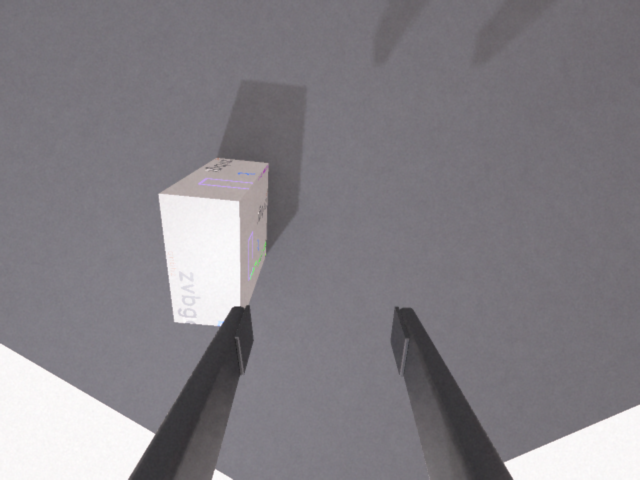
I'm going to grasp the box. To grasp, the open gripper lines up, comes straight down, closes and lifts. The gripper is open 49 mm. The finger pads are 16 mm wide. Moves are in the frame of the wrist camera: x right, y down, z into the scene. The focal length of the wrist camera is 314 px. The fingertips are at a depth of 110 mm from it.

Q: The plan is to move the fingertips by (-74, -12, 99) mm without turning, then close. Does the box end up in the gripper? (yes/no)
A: no

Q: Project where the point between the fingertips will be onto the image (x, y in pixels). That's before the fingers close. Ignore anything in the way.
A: (208, 266)

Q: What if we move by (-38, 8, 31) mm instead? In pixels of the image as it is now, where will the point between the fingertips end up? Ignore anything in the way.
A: (236, 321)

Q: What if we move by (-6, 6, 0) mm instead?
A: (305, 341)

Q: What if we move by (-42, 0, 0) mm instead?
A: (203, 323)

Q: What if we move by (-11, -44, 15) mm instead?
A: (293, 202)

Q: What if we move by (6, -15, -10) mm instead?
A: (341, 284)

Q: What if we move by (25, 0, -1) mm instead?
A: (393, 324)

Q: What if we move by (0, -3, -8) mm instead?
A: (322, 319)

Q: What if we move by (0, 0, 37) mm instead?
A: (321, 302)
